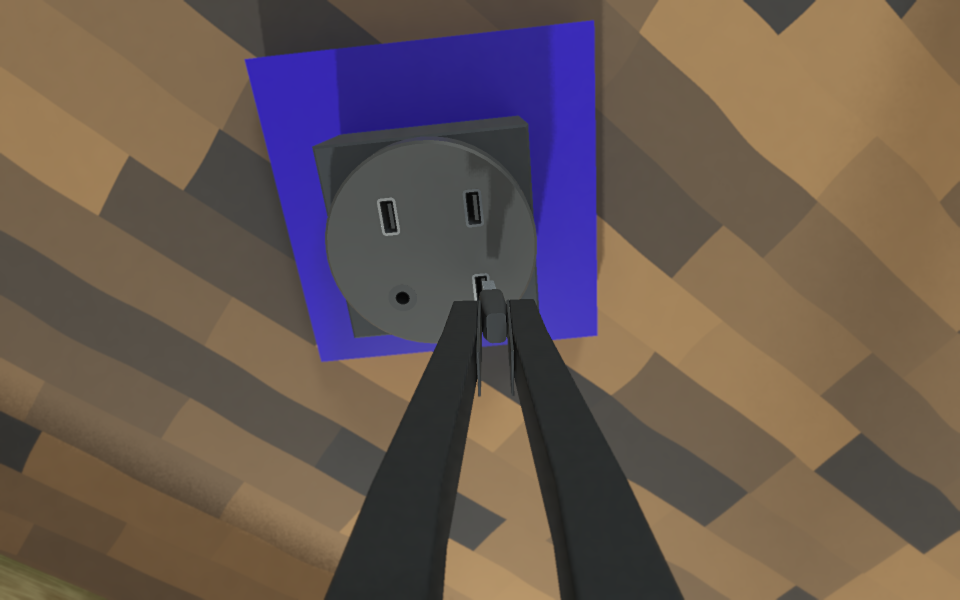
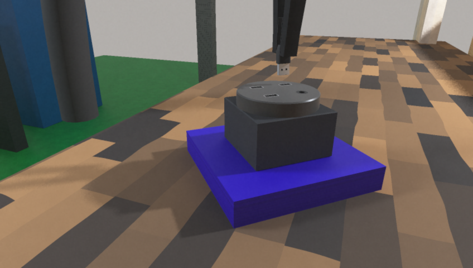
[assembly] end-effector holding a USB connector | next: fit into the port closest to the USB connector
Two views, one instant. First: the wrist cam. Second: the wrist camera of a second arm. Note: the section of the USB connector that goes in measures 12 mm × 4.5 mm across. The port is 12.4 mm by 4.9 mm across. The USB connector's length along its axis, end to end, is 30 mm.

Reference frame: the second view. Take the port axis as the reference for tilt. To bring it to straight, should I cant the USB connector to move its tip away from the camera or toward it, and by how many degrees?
Tip away from the camera, 2°
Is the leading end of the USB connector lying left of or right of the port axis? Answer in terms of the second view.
left
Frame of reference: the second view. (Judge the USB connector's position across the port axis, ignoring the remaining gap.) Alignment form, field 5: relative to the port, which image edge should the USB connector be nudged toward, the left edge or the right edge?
Right edge
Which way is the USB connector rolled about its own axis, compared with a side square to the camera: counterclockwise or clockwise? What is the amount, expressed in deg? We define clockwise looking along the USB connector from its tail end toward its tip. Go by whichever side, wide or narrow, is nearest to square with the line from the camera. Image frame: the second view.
Can't tell exactly from this view: somewhere between 0° and 41° counterclockwise. A closer look or another angle would help.
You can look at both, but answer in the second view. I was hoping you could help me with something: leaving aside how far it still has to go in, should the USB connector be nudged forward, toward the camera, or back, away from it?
forward
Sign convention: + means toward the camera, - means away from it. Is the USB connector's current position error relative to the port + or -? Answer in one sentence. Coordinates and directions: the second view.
The error is -.
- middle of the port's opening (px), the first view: (482, 290)
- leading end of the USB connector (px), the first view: (488, 295)
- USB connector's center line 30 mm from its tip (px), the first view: (496, 327)
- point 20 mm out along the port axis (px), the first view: (483, 310)
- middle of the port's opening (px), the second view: (285, 84)
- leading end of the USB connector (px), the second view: (283, 74)
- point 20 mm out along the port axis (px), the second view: (286, 65)
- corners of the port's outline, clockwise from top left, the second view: (278, 84), (289, 83), (291, 84), (281, 85)
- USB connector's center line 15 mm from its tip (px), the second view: (283, 60)
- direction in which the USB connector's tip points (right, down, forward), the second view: [0.04, 0.94, 0.35]
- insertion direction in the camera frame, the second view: [0.00, 0.92, 0.39]
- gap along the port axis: 10 mm
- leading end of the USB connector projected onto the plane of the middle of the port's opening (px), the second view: (282, 84)
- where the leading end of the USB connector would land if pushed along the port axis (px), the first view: (487, 285)
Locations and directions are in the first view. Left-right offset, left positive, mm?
-2 mm
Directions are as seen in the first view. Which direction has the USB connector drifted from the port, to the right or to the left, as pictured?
It has drifted to the right.
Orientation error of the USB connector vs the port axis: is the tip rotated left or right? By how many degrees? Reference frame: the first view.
left, 4°
